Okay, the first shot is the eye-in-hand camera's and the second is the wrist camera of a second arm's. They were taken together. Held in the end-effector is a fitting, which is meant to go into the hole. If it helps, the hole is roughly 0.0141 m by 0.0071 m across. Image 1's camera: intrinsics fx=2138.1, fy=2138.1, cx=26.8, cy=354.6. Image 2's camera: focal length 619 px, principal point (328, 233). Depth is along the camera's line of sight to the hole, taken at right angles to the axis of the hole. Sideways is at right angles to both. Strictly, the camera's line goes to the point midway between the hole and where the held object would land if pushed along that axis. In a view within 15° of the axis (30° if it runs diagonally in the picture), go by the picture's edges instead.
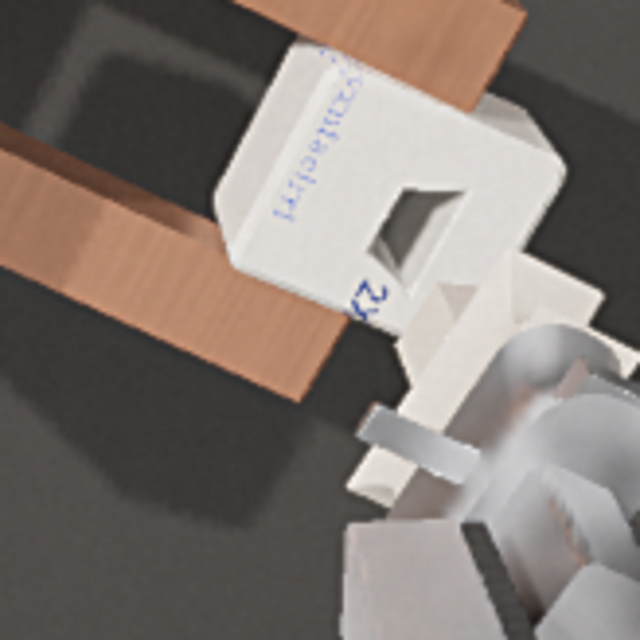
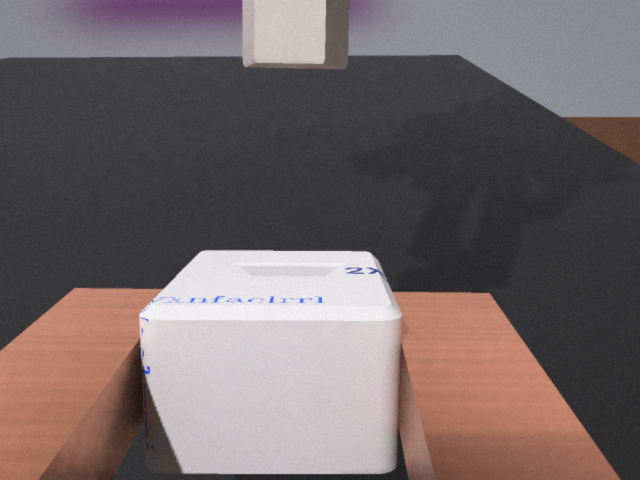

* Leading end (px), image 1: (442, 324)
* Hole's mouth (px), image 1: (411, 233)
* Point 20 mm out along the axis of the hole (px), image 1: (447, 304)
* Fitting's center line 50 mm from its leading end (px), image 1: (555, 577)
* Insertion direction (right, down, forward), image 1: [-0.03, -0.44, 0.90]
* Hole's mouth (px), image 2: (289, 269)
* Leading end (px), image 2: (292, 65)
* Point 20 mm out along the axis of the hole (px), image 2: (289, 112)
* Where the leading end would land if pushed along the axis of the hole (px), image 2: (292, 272)
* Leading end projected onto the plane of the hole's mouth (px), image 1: (396, 231)
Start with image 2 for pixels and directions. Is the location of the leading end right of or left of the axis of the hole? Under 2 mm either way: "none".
none
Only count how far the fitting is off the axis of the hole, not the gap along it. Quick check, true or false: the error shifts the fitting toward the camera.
True
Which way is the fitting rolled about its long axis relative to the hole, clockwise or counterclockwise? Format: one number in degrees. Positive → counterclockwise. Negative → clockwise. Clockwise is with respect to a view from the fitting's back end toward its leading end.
-3
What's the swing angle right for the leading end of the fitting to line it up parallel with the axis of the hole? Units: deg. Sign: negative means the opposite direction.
+1
